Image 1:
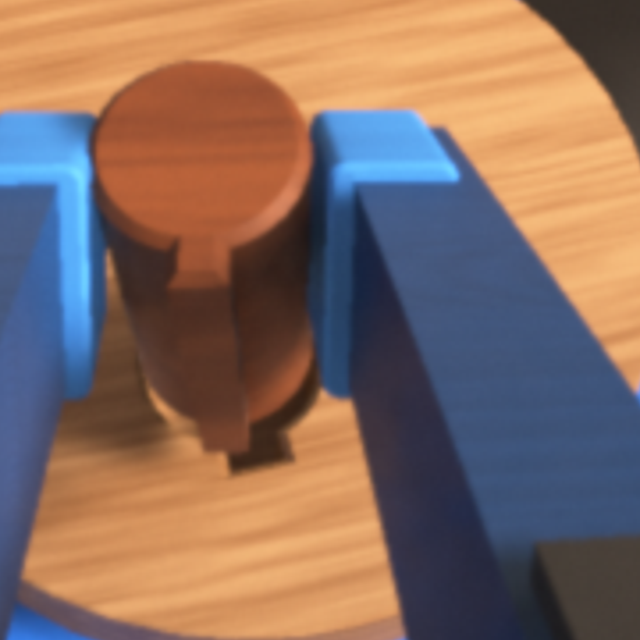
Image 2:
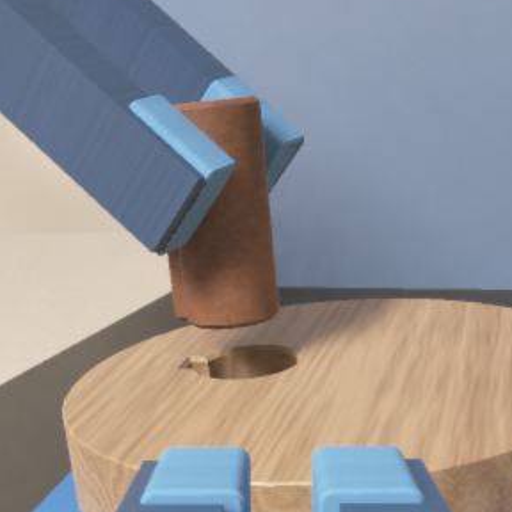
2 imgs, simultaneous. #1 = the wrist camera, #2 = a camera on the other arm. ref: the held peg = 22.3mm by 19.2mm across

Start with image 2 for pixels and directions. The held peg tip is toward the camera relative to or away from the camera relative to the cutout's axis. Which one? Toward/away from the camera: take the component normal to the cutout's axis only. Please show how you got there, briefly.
Image 2: tip at (233, 319), cutout at (247, 361)
Image 1: tip at (226, 349), cutout at (230, 360)
Let g be the gap along the axis, d the offset away from image 2's camera, and s the offset to the right in image 2
s ≈ -2.0 mm
In image 2 it looks 8.9 mm out along the axis: 0.95 g + 0.3 d = 8.9
In image 1 it looks -0.6 mm across the axis (right is positive): -0.87 d - 0.5 s = -0.6
Solving: g = 8.8 mm, d = 1.8 mm
Answer: away

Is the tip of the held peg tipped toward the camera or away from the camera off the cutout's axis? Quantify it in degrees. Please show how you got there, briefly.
If it were straight, the held peg would be seen about 75° from end-on
It's seen about 78° from end-on
Its back end leans 78 - 75 = 3° away from the camera, so its tip points toward the camera
Answer: 3° toward

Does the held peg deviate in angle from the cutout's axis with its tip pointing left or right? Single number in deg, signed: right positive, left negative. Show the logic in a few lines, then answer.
Tip at (233, 319)
30 mm back along its center line: (218, 171)
If it were straight, that would be at (217, 172)
The difference has a component of 0.4 px right
At about 5.05 px/mm, that's 0.4 / 5.05 = 0.1 mm
Its back end leans asin(0.1 / 30) = 0° that way
Answer: 0

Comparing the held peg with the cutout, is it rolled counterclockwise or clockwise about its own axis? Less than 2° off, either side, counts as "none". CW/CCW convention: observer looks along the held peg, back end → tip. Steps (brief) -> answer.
Across its tip, its midline runs from (192, 319) to (277, 319)
Matched to the cutout, that would run from (187, 321) to (280, 317)
So it's rolled about 13° clockwise
Answer: clockwise
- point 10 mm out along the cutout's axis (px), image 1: (231, 323)
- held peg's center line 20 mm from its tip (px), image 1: (214, 270)
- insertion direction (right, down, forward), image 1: [0.06, 0.57, 0.82]
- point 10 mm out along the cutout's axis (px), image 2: (242, 315)
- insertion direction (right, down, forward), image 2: [0.11, 0.92, 0.38]
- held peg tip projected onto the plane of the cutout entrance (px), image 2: (238, 359)
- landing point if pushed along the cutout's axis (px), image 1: (226, 380)
